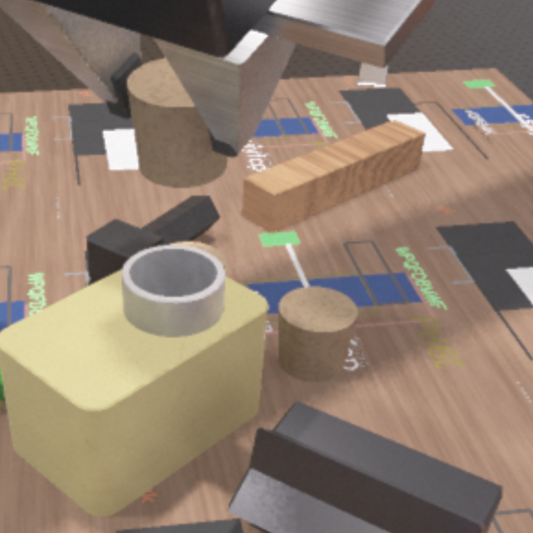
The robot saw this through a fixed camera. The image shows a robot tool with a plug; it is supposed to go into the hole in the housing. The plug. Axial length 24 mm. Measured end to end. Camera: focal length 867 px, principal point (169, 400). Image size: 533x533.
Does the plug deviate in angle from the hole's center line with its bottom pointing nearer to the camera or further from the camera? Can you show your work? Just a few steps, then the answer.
If it were straight, the plug would be seen about 64° from end-on
It's seen about 59° from end-on
Its top leans 64 - 59 = 5° nearer to the camera, so its bottom points further from the camera
Answer: further

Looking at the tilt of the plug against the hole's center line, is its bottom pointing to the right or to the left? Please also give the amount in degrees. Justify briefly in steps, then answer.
Bottom at (182, 163)
20 mm back along its center line: (181, 95)
If it were straight, that would be at (183, 92)
The difference has a component of 1.9 px to the left
At about 3.83 px/mm, that's 1.9 / 3.83 = 0.5 mm
Its top leans asin(0.5 / 20) = 1° that way, so its bottom points to the right
Answer: right, 1°

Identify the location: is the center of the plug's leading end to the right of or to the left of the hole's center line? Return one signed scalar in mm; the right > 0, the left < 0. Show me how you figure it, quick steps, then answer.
Bottom at (182, 163), hole at (173, 271)
Gap along the axis ≈ 36.6 mm
Pushed straight in, it lands at (181, 275)
Its miss has a component of 8.0 px to the right
Scale that way ≈ 3.27 px/mm
Offset = 8.0 / 3.27 = 2.4 mm
Answer: 2.4
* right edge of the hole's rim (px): (217, 272)
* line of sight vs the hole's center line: 57°
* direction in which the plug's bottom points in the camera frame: [0.02, 0.69, 0.72]
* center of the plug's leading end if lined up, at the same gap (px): (173, 160)
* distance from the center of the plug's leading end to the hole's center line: 3.1 mm
